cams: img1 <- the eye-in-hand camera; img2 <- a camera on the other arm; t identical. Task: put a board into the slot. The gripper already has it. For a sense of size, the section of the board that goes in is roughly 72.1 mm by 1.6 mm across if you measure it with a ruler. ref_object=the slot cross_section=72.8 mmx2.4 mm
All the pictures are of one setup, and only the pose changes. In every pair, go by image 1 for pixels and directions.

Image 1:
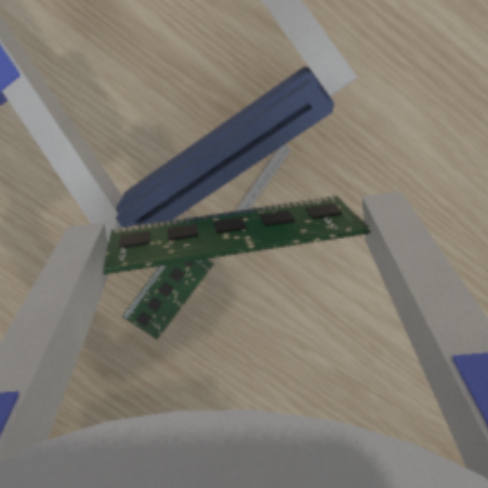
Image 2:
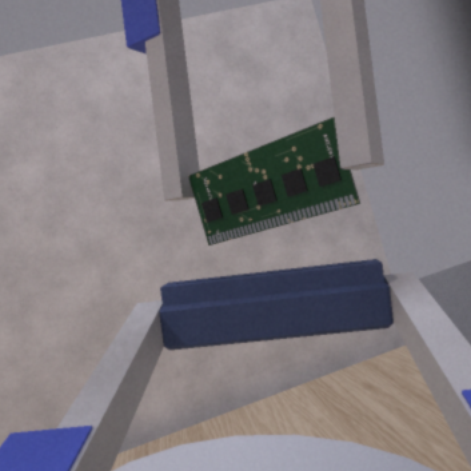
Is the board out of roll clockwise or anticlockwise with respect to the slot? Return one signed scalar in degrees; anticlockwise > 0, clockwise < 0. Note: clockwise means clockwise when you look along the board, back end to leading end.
-29

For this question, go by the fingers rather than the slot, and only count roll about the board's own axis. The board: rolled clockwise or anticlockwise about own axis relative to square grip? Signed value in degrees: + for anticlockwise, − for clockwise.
0

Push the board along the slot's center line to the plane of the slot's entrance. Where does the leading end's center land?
(226, 195)

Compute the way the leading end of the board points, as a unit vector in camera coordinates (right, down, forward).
[-0.06, -0.16, 0.99]

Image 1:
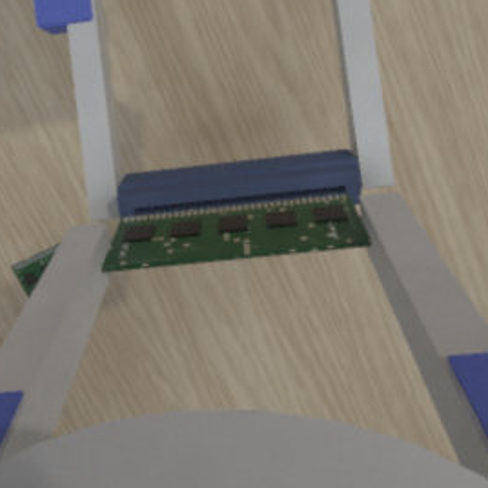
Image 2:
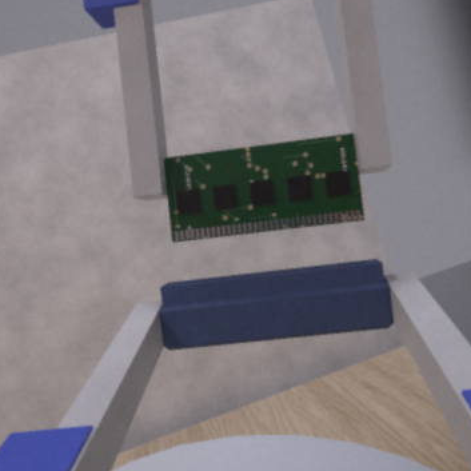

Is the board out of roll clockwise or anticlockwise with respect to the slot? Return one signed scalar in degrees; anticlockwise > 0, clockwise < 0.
0

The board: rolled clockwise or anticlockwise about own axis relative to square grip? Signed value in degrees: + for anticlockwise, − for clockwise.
0

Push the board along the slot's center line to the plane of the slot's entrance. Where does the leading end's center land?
(233, 191)

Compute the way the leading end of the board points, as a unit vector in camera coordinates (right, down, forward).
[0.05, -0.27, 0.96]

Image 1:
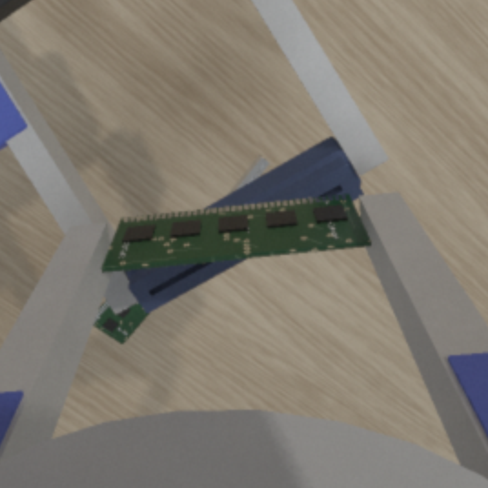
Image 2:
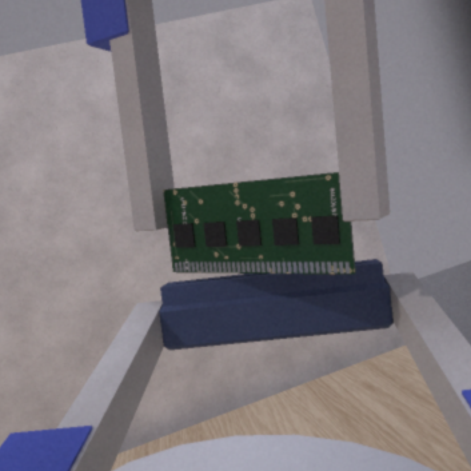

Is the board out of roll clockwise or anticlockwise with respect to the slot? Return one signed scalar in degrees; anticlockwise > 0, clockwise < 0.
-24

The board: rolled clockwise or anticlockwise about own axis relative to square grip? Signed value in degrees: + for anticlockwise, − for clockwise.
0

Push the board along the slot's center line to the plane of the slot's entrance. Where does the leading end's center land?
(233, 204)

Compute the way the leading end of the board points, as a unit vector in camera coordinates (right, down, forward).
[0.05, -0.27, 0.96]

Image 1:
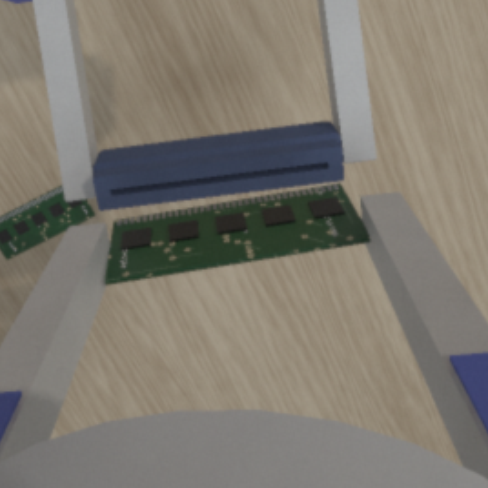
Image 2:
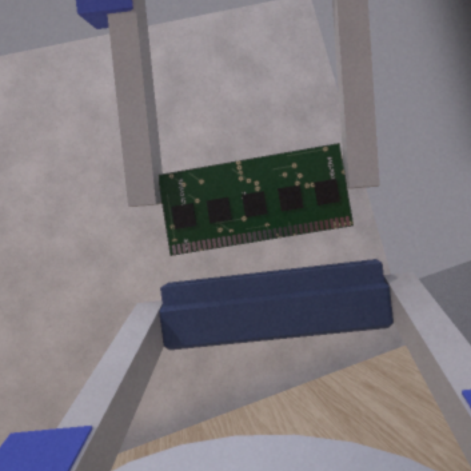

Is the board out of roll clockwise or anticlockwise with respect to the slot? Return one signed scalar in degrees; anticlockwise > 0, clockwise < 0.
1

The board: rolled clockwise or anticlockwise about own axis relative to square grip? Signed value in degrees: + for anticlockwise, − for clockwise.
1

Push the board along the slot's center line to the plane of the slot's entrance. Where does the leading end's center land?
(225, 187)

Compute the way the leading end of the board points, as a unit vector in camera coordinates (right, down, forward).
[-0.05, -0.36, 0.93]

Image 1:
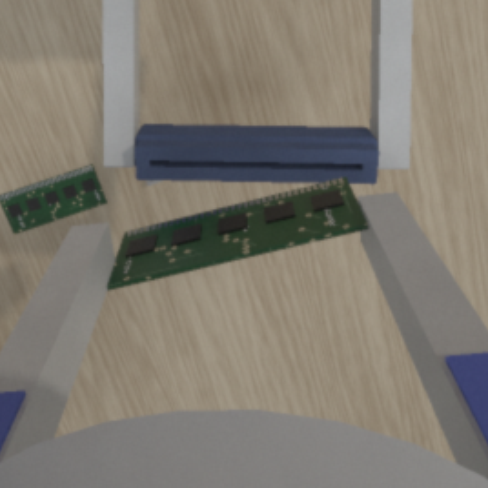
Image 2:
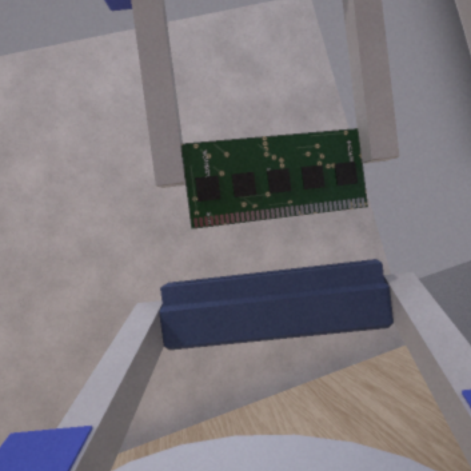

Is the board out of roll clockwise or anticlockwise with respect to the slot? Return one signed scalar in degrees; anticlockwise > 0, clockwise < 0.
16

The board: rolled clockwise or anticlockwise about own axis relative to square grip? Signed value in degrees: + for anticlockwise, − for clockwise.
9

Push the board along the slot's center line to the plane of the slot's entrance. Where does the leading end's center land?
(233, 182)

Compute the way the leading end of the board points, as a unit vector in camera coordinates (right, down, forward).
[0.05, -0.30, 0.95]

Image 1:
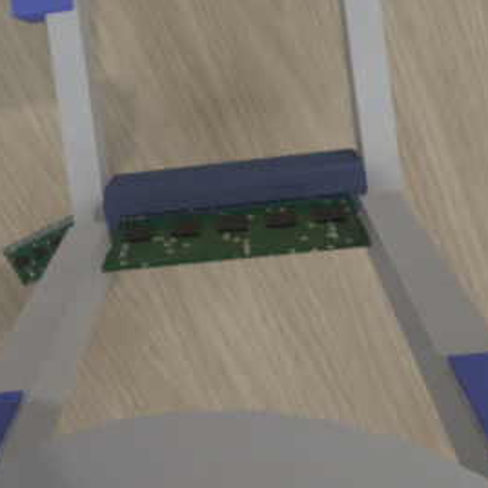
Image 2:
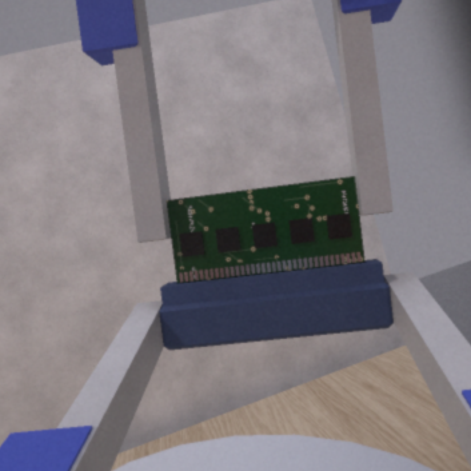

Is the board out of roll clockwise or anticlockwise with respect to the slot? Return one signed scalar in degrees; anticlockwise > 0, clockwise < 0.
0

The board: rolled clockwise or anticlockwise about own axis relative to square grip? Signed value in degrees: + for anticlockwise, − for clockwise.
0

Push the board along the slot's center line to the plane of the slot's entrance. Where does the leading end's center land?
(233, 207)

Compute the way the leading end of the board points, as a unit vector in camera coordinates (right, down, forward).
[0.05, -0.27, 0.96]
